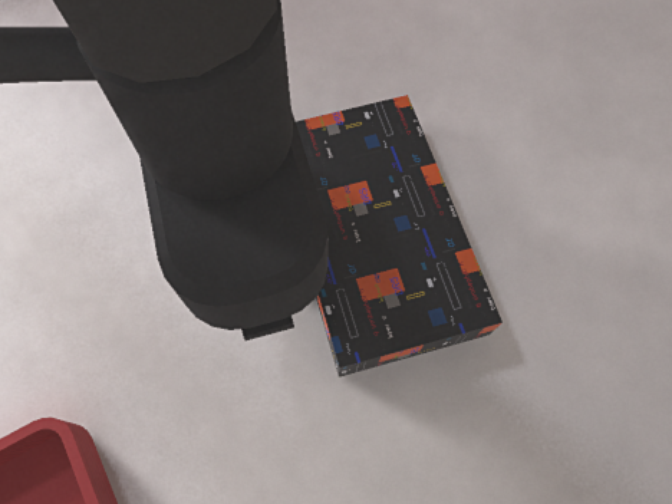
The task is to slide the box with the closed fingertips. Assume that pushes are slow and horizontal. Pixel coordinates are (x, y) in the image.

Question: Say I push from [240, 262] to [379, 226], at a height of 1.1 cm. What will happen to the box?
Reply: It slides along with almost no turn.
